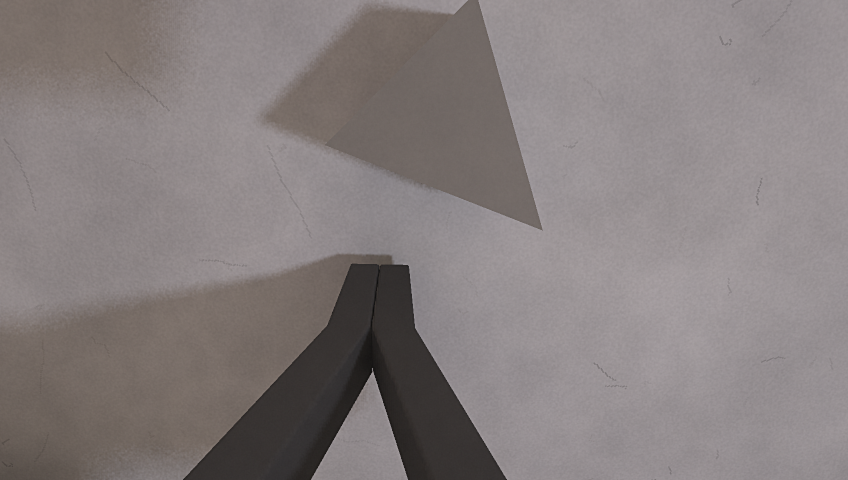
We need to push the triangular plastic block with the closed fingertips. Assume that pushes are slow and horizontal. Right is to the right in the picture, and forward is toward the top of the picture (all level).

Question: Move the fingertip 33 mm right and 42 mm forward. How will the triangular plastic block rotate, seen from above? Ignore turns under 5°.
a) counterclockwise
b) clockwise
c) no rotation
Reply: a
